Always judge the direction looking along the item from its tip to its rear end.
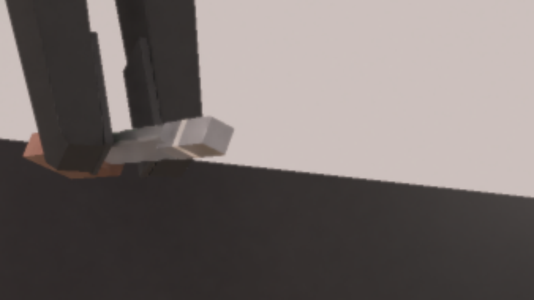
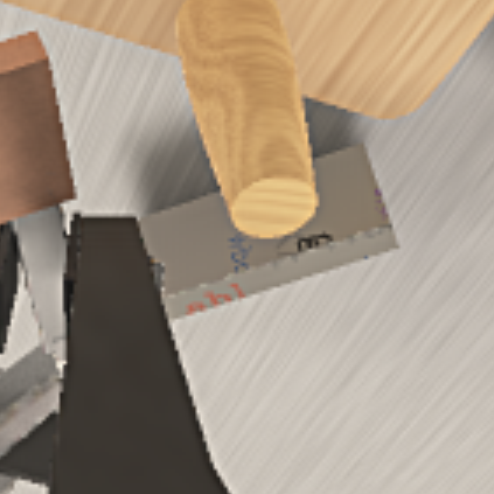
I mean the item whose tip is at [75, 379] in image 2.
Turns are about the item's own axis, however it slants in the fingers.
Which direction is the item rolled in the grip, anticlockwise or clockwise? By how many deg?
20° clockwise
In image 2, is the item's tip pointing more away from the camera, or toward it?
Away
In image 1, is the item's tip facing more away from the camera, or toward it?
Toward
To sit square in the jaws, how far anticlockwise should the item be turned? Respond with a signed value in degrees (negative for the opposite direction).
20
